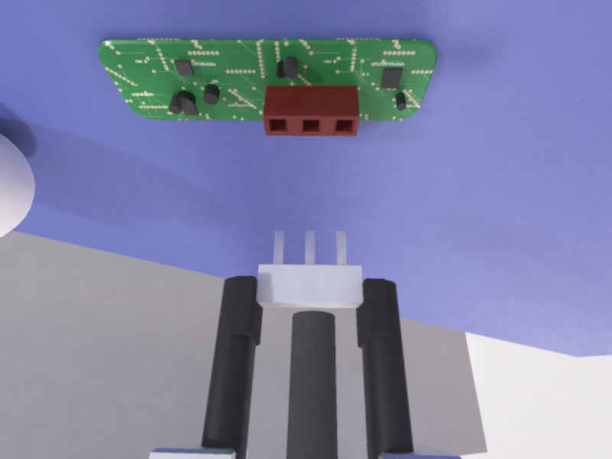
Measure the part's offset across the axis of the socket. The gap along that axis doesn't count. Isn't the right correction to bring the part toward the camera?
Yes
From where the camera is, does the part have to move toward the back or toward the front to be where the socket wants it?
front
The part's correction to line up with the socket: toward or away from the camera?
Toward
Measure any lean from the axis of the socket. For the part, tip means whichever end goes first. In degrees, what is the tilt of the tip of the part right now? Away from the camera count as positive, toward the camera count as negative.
-6°
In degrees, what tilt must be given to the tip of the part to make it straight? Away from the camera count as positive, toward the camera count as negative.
+6°
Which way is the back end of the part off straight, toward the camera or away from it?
Away from the camera, by 6°.
